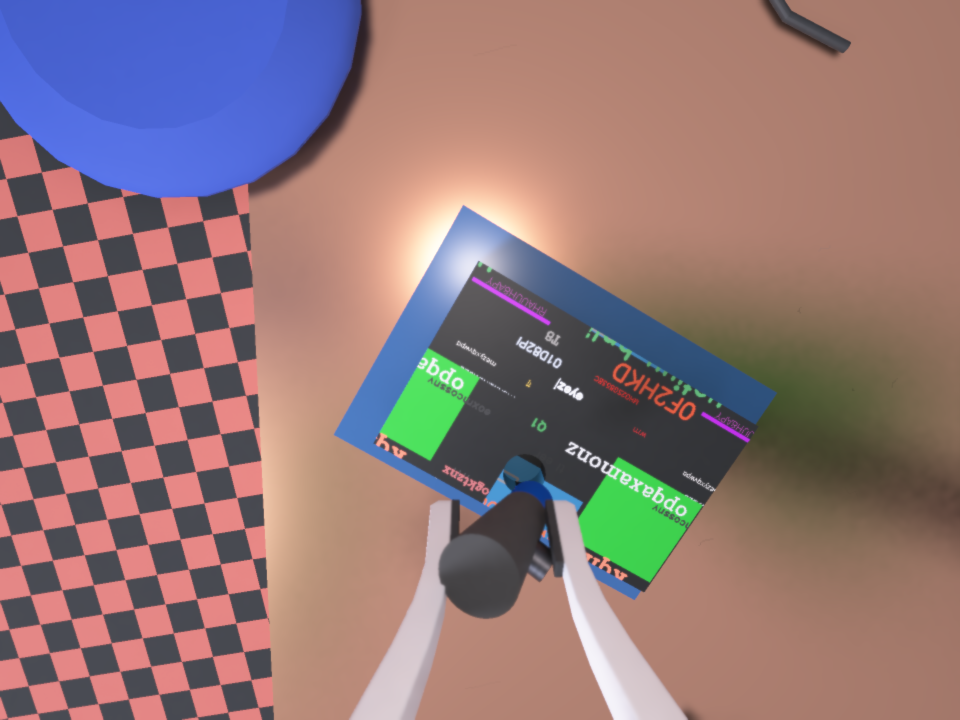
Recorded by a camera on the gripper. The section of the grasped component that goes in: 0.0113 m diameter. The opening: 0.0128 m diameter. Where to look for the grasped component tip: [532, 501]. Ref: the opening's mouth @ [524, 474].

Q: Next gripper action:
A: Tilt the grasped component's rear end 19° right and 9° to the far side, pivoting on its tip. Shift the grasped component 1.6 mm to the far side. Then guide it straight in.

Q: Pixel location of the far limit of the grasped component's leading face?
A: [536, 521]

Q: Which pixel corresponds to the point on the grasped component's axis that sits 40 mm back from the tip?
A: [480, 573]

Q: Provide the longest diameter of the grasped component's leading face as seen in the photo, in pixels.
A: 43 px

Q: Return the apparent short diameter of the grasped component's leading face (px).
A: 38 px

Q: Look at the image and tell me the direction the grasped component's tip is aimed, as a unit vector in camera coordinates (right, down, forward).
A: [0.35, -0.08, 0.93]

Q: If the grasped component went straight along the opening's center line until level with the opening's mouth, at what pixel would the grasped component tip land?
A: [524, 469]

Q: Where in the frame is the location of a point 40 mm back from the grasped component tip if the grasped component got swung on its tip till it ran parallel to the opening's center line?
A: [555, 593]

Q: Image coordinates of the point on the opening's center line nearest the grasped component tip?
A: [532, 507]
